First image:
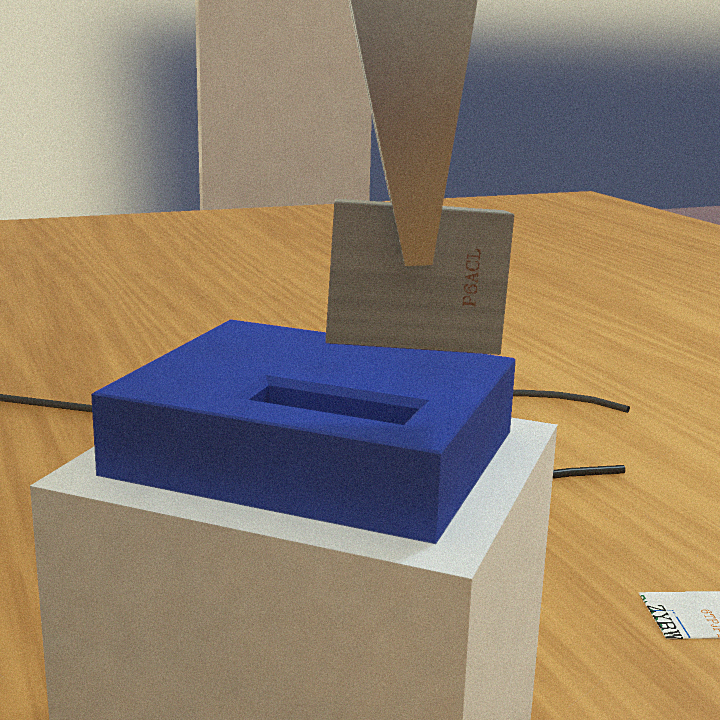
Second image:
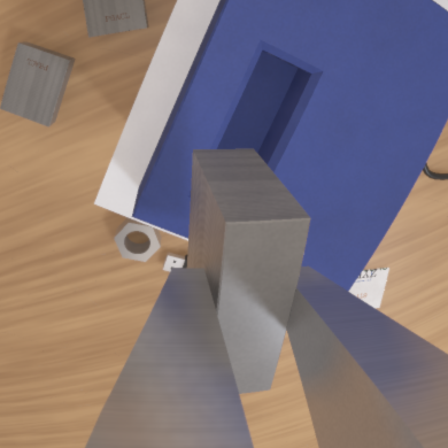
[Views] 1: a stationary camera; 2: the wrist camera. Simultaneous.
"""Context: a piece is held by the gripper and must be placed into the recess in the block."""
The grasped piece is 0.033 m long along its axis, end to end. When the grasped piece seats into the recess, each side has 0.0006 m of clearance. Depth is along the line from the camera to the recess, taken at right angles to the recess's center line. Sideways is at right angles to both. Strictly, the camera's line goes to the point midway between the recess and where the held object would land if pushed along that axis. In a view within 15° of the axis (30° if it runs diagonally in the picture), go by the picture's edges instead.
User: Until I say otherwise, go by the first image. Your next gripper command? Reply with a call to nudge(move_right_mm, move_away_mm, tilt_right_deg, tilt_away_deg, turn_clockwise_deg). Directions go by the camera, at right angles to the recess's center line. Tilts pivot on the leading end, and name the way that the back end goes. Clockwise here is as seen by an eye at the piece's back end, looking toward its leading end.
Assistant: nudge(-19.2, 10.0, -2, -7, 22)
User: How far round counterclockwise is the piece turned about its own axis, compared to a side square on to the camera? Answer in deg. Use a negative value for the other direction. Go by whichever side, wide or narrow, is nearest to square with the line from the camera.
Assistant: 5
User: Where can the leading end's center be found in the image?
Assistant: (411, 344)
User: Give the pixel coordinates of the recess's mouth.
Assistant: (331, 398)
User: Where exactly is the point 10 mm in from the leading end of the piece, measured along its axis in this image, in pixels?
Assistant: (414, 302)
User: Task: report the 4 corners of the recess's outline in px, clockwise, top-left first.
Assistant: (243, 395), (268, 378), (419, 401), (400, 421)
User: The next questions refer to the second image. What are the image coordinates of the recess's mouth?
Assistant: (255, 134)
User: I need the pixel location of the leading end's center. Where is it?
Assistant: (217, 230)
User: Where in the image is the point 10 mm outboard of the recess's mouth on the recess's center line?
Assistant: (262, 145)
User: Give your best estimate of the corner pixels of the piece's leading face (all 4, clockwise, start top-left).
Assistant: (192, 149), (253, 148), (236, 295), (184, 299)
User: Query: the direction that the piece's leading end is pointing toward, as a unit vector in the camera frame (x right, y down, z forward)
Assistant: [-0.09, -0.35, 0.93]
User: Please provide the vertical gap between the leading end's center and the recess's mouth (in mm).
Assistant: 18
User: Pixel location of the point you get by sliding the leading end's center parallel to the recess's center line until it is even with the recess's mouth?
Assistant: (211, 200)
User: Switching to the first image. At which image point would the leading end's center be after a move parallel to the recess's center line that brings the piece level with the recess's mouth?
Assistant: (408, 415)
